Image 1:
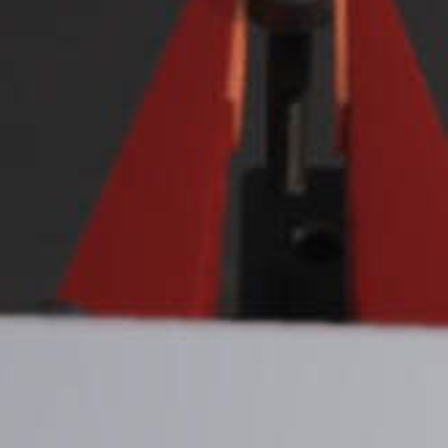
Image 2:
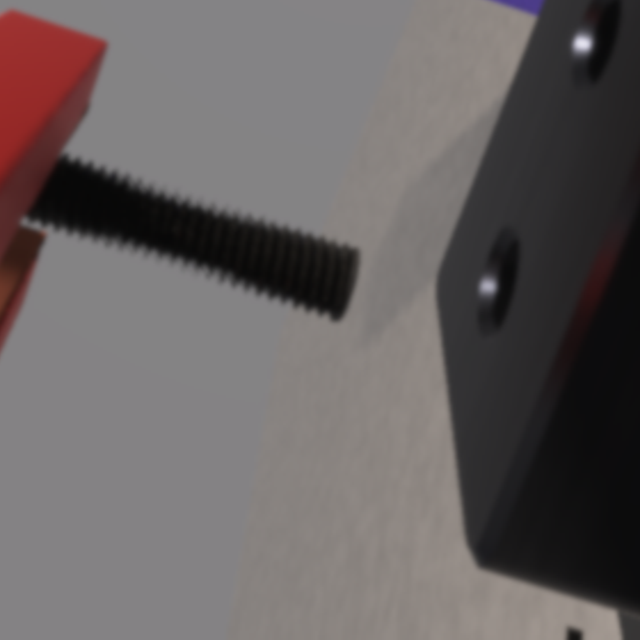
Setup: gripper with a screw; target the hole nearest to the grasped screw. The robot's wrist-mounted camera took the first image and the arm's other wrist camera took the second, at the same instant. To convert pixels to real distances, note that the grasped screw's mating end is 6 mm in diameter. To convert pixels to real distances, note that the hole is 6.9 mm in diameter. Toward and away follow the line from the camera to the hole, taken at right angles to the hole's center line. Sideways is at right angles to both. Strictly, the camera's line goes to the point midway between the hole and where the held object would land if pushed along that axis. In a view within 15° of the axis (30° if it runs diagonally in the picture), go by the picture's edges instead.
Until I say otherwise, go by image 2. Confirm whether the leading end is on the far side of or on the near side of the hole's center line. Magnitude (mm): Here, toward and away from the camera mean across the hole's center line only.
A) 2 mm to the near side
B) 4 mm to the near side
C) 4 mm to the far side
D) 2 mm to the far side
C

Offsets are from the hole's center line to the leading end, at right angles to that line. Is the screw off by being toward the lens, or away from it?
Away from the lens, 4 mm.

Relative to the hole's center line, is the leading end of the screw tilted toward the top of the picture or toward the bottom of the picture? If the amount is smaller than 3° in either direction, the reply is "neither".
neither
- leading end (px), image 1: (285, 183)
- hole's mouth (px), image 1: (320, 243)
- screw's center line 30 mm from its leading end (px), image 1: (290, 15)
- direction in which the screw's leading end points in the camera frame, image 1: [-0.02, 0.77, 0.64]
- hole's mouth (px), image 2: (498, 281)
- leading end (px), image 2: (349, 284)
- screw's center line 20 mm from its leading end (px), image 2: (114, 208)
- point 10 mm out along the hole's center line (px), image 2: (379, 242)
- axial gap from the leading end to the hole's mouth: 11 mm
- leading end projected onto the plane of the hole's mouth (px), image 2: (472, 324)
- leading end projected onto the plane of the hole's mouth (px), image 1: (283, 233)

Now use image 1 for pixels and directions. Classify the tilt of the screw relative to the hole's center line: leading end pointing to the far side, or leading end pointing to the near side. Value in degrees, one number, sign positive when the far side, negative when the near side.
0
